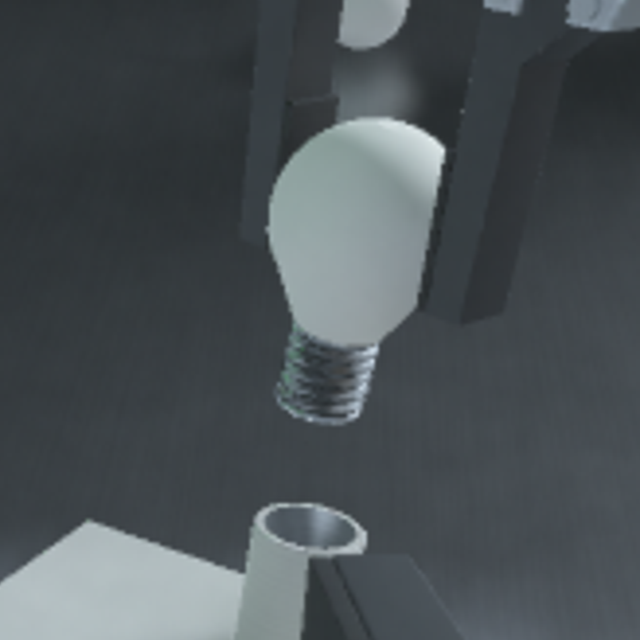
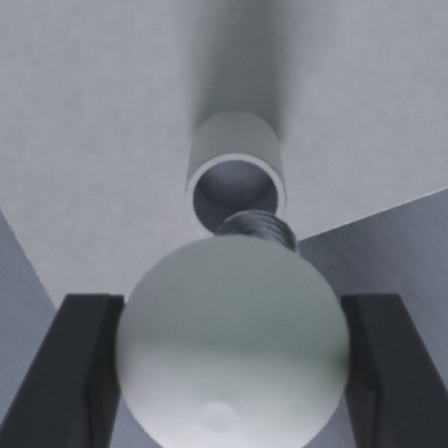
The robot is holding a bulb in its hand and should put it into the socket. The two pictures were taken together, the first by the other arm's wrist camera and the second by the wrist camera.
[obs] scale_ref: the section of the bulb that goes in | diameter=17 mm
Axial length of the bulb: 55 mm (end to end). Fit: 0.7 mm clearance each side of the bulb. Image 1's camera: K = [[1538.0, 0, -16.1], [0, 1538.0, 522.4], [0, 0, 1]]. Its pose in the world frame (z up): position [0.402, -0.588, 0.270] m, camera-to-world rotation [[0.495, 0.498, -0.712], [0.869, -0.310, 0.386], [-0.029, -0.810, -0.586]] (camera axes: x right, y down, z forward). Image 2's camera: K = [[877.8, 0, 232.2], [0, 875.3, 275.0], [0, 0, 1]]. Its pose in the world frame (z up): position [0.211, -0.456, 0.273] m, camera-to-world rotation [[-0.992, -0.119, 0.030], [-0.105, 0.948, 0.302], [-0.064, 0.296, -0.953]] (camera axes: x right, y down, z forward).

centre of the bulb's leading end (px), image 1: (317, 404)
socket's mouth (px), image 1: (310, 527)
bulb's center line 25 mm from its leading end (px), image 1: (349, 285)
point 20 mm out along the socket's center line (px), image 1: (327, 434)
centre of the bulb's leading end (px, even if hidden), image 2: (255, 249)
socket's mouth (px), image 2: (235, 200)
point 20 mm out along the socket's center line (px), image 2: (235, 239)
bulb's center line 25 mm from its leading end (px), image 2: (241, 311)
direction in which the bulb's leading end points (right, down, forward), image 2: [0.11, -0.43, 0.90]
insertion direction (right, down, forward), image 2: [0.00, -0.45, 0.89]
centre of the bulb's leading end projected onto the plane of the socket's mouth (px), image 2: (252, 200)
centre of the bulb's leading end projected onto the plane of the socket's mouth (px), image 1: (296, 519)

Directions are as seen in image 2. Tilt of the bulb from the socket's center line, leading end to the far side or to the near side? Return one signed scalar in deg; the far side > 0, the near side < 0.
1

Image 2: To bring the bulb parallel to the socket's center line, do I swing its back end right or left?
right

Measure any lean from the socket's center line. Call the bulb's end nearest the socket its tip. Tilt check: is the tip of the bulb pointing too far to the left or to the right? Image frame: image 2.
right
